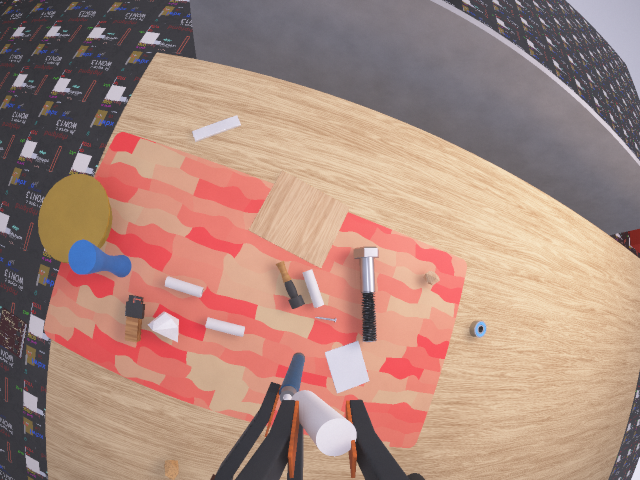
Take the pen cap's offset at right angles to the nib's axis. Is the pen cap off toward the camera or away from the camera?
toward the camera
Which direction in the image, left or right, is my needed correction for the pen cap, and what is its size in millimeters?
Left, 8.2 mm
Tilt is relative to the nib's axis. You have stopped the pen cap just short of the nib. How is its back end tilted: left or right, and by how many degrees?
Right, 13.0°
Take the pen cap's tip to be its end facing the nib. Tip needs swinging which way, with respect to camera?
Toward the camera.
